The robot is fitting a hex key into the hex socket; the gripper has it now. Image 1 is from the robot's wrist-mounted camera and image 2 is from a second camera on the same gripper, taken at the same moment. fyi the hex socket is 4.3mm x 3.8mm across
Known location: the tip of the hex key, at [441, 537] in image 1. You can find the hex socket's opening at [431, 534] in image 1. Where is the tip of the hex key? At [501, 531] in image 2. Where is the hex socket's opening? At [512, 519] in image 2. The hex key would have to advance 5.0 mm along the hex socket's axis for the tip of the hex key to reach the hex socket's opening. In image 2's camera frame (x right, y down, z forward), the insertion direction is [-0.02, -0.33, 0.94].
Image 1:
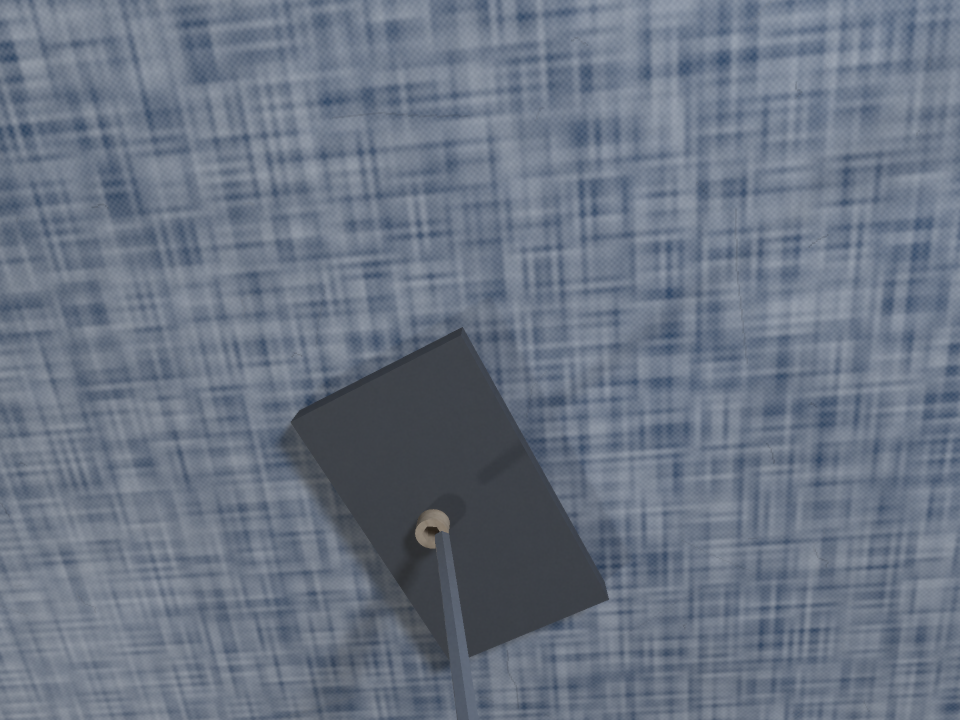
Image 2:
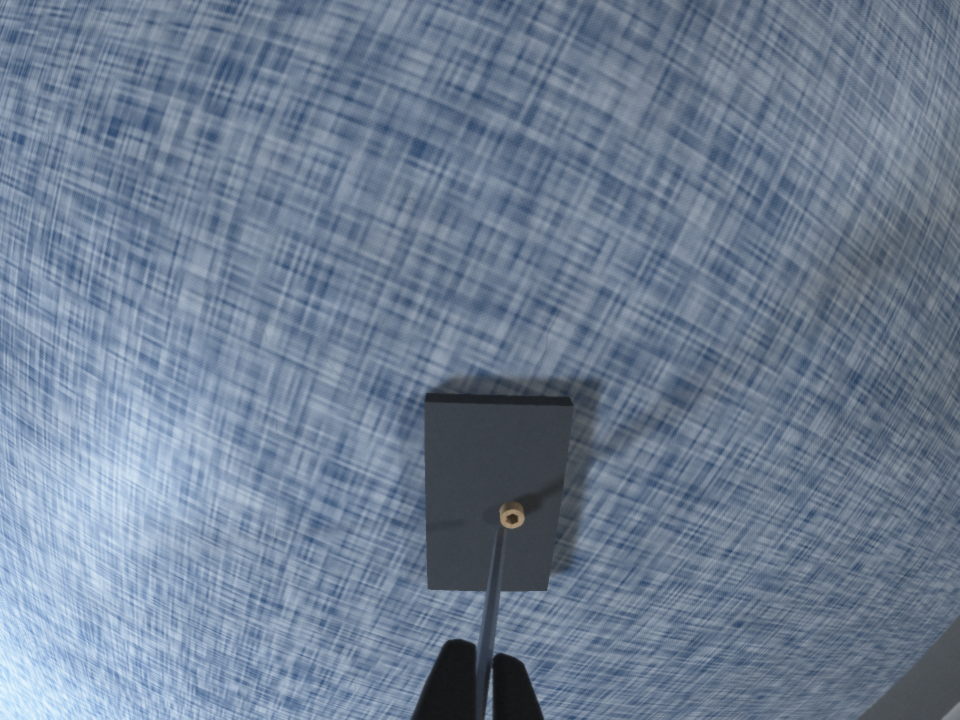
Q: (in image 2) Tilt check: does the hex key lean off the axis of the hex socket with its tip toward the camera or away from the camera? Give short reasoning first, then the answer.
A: If it were straight, the hex key would be seen about 39° from end-on
It's seen about 32° from end-on
Its back end leans 39 - 32 = 7° toward the camera, so its tip points away from the camera
So: away

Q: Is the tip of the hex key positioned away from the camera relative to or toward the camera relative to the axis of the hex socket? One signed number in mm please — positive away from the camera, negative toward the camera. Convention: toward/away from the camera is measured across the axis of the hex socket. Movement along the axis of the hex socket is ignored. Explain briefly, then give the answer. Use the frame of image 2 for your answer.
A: Image 2: tip at [501, 531], hex socket at [512, 519]
Image 1: tip at [441, 537], hex socket at [431, 534]
Let g be the gap along the axis, d the offset away from image 2's camera, and s the offset to the right in image 2
s ≈ -3.7 mm
In image 2 it looks 3.3 mm out along the axis: 0.61 g + 0.79 d + 0.02 s = 3.3
In image 1 it looks 0.3 mm out along the axis: 0.55 g - 0.58 d + 0.6 s = 0.3
Solving: g = 5.0 mm, d = 0.4 mm
So: 0.4

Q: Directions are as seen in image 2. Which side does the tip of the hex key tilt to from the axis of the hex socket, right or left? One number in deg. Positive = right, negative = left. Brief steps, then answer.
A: Tip at [501, 531]
50 mm back along its center line: [485, 648]
If it were straight, that would be at [512, 666]
The difference has a component of 24.6 px left
At about 4.62 px/mm, that's 24.6 / 4.62 = 5.3 mm
Its back end leans asin(5.3 / 50) = 6° that way, so its tip points right
So: 6

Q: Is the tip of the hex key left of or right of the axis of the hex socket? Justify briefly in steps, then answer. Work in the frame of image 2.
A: Tip at [501, 531], hex socket at [512, 519]
Gap along the axis ≈ 5.0 mm
Pushed straight in, it lands at [500, 521]
Its miss has a component of 12.0 px left
Scale that way ≈ 3.27 px/mm
Offset = 12.0 / 3.27 = 3.7 mm
So: left
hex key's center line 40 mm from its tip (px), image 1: [463, 691]
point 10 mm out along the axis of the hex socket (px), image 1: [427, 561]
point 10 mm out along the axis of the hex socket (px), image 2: [514, 539]
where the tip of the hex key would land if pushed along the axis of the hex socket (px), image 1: [443, 524]

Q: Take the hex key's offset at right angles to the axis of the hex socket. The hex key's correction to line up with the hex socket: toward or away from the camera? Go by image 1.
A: Away

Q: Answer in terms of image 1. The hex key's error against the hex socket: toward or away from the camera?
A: Toward

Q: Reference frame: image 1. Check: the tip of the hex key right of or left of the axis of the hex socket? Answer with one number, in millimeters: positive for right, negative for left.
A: 2.3

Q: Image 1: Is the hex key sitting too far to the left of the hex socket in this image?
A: No
